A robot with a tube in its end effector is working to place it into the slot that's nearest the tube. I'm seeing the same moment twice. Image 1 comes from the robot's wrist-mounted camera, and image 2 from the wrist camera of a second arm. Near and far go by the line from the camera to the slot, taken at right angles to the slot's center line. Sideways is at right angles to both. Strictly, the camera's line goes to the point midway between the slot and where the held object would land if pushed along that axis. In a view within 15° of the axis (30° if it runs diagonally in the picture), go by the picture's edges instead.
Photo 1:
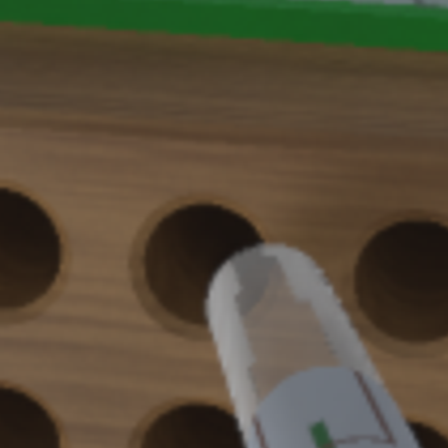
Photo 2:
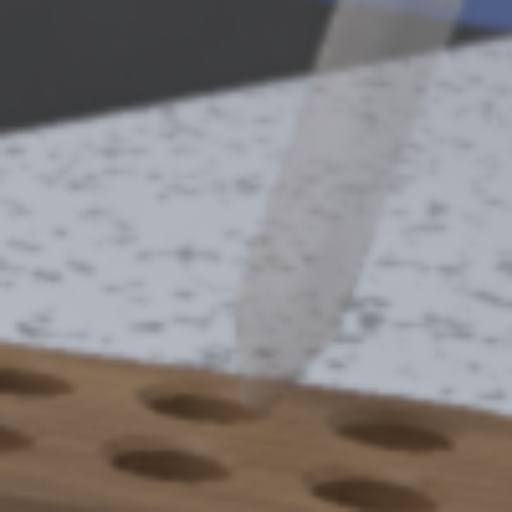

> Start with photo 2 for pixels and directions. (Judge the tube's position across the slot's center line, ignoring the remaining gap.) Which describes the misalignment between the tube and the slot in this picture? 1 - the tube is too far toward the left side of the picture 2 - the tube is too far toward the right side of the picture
2

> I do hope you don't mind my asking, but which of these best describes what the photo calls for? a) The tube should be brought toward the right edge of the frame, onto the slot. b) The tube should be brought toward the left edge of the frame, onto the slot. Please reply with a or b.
b

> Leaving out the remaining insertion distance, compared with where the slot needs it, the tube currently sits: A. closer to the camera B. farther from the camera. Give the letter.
A

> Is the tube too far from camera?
No

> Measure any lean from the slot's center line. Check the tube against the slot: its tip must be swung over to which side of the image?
Right
